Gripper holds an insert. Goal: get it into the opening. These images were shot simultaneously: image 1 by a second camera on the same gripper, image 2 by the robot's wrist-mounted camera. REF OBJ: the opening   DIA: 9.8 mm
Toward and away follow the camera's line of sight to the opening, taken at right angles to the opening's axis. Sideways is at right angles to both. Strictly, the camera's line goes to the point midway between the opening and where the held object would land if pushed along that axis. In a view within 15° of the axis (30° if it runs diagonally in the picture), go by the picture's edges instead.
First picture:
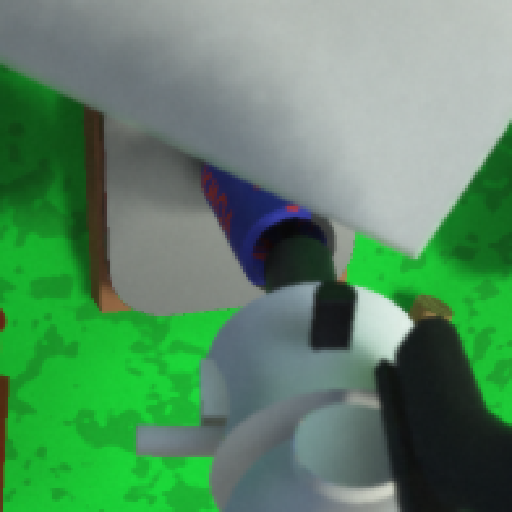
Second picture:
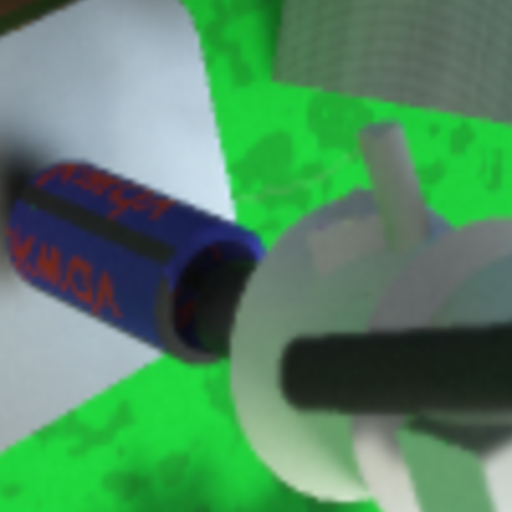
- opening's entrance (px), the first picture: [289, 252]
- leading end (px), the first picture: [298, 263]
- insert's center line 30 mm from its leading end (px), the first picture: [325, 441]
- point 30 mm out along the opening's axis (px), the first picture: [378, 396]
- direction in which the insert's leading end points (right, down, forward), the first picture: [-0.08, -0.50, 0.86]
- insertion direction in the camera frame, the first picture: [-0.29, -0.40, 0.87]
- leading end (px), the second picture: [236, 309]
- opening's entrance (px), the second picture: [217, 296]
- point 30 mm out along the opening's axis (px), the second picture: [474, 414]
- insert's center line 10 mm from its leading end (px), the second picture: [300, 328]
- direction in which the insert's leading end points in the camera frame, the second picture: [-0.55, -0.21, 0.81]
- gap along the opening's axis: 2.7 mm
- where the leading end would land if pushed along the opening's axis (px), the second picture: [216, 300]
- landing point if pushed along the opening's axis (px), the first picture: [291, 253]

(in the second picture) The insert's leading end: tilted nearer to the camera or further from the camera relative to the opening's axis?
further

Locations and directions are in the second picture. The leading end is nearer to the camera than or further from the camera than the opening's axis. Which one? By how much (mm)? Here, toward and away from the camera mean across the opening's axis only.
further, 0.1 mm

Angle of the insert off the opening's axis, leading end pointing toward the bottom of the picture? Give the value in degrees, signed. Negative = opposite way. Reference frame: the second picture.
4

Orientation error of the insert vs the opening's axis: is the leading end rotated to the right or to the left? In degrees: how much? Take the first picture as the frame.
right, 13 degrees

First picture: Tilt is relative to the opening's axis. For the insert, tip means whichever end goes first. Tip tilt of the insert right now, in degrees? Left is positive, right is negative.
-13°
